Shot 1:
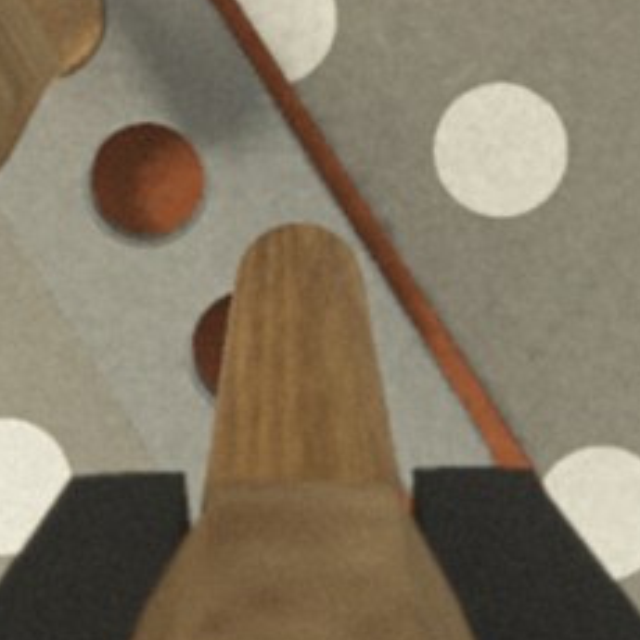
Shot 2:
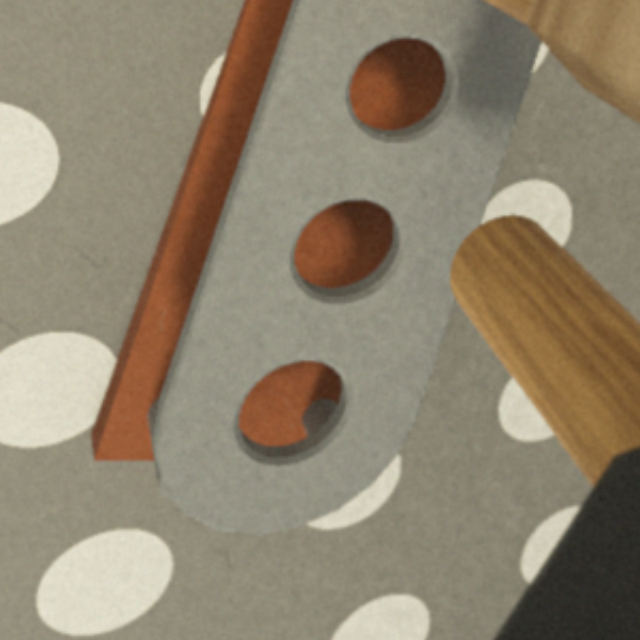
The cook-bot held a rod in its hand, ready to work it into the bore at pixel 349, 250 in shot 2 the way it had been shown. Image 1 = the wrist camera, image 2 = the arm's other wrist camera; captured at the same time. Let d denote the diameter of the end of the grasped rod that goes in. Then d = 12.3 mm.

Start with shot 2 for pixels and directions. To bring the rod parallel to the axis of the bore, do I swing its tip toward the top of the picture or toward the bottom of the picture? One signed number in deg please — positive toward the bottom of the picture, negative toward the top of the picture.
0

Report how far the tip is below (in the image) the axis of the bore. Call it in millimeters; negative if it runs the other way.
-2.9

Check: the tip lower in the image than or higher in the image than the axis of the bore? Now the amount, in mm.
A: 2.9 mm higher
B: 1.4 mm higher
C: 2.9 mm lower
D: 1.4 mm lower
A

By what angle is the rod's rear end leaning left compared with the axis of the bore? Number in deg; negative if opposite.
+1

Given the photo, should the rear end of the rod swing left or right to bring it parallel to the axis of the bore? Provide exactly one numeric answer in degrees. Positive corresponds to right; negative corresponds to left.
+1
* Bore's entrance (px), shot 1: [249, 351]
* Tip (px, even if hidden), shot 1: [299, 284]
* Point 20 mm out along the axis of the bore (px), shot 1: [245, 423]
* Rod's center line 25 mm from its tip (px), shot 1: [300, 376]
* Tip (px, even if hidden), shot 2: [497, 260]
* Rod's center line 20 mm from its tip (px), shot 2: [567, 341]
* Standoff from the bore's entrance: 17.7 mm
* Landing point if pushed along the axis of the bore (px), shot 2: [449, 205]
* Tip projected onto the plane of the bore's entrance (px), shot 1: [296, 237]

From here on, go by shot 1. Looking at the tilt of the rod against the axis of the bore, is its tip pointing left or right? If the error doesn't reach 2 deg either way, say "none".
none
